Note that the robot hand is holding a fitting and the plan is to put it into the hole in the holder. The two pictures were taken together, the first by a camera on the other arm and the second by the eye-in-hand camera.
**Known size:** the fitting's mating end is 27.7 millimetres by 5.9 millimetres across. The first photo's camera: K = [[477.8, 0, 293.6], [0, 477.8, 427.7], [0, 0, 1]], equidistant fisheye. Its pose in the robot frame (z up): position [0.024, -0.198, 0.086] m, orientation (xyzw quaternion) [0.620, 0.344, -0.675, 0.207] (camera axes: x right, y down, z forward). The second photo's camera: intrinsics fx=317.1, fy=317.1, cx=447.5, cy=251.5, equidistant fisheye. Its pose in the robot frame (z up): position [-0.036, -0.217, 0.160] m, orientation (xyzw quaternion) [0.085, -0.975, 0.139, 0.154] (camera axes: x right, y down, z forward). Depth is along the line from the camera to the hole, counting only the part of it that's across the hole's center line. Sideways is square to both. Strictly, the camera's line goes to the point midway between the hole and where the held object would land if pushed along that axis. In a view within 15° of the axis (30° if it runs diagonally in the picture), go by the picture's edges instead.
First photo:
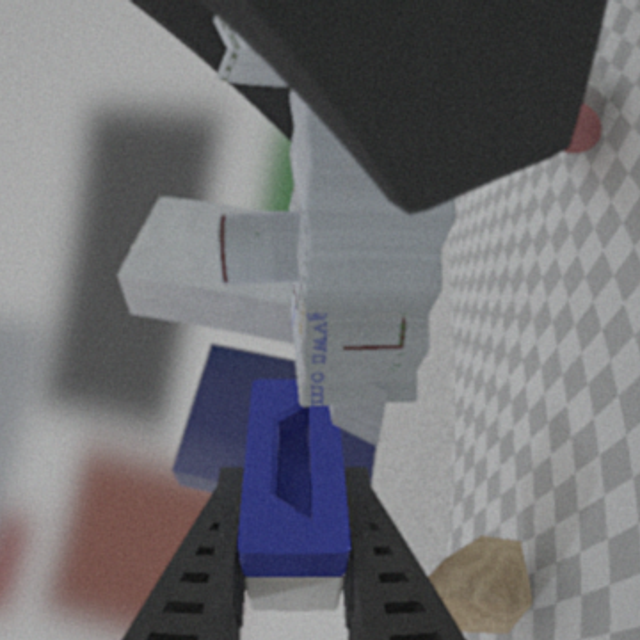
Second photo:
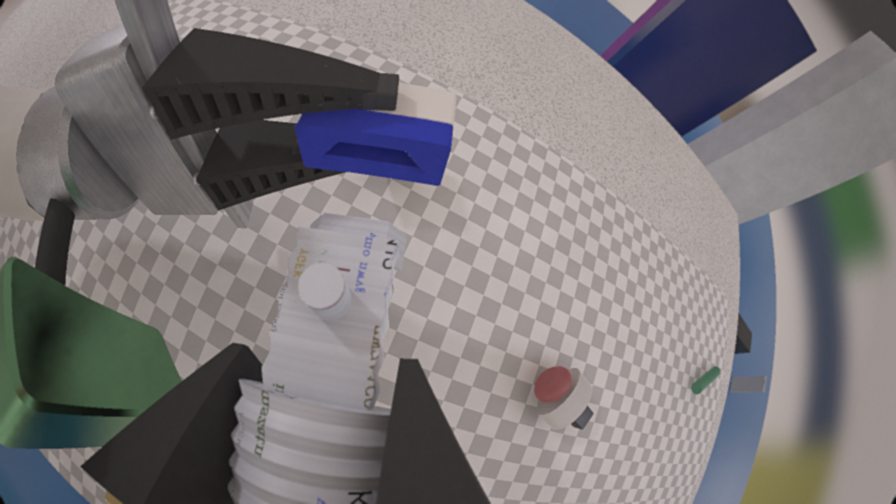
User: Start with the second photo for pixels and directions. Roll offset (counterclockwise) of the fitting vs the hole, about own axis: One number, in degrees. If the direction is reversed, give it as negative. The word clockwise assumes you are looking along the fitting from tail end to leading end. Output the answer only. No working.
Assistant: 3
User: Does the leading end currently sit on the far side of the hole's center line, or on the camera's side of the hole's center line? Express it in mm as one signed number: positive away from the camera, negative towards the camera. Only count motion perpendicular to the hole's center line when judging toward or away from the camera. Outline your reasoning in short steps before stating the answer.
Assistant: The second photo: leading end at (356, 222), hole at (370, 155)
The first photo: leading end at (343, 383), hole at (294, 452)
Let g be the gap along the axis, d the offset away from the second photo's camera, and s the offset to the right in the second photo
s ≈ 1.1 mm
In the second photo it looks 17.9 mm out along the axis: 0.76 g + 0.65 d - 0.01 s = 17.9
In the first photo it looks 7.9 mm across the axis (right is positive): 0.98 d + 0.18 s = 7.9
Solving: g = 16.8 mm, d = 7.9 mm
Answer: 7.9
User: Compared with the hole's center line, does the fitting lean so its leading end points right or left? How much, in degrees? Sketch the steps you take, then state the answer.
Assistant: Leading end at (356, 222)
50 mm back along its center line: (319, 417)
If it were straight, that would be at (322, 418)
The difference has a component of 3.9 px left
At about 4.4 px/mm, that's 3.9 / 4.4 = 0.9 mm
Its tail end leans asin(0.9 / 50) = 1° that way, so its leading end points right
Answer: right, 1°
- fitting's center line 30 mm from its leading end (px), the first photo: (358, 200)
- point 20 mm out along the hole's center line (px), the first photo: (294, 366)
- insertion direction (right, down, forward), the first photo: [0.00, 0.70, 0.71]
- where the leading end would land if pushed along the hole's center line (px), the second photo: (369, 173)
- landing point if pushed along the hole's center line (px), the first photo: (337, 454)
